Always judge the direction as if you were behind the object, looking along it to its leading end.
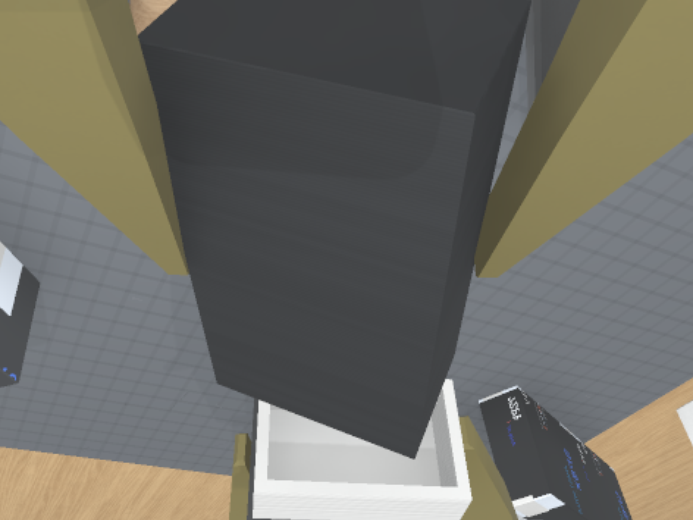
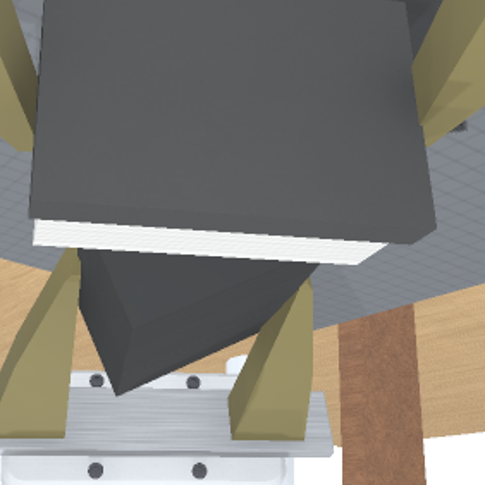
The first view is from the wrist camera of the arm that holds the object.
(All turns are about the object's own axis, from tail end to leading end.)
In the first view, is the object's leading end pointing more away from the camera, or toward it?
Away
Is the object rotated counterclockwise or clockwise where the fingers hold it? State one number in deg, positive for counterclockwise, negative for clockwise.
-24
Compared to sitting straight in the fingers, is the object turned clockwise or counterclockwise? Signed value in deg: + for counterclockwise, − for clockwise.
-24
